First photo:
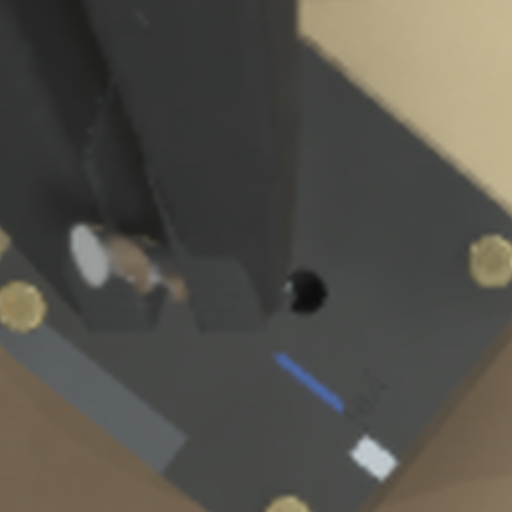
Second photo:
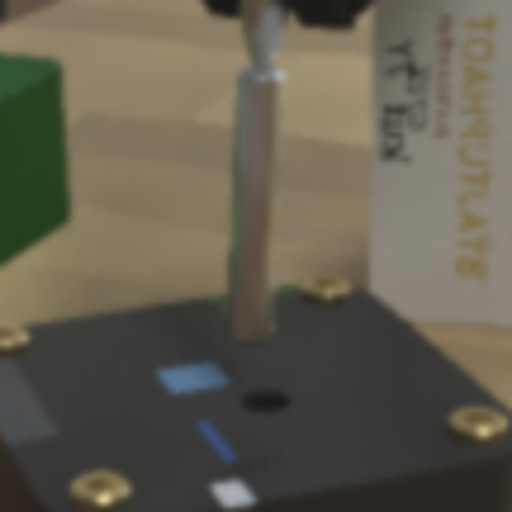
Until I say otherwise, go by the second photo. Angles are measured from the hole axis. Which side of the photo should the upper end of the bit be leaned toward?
The left.

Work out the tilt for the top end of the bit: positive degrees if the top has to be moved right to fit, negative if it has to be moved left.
-4°

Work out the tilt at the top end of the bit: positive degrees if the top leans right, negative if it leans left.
+4°

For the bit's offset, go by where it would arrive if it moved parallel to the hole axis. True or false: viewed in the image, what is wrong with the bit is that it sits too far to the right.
False

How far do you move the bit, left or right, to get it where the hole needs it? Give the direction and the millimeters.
2 mm right
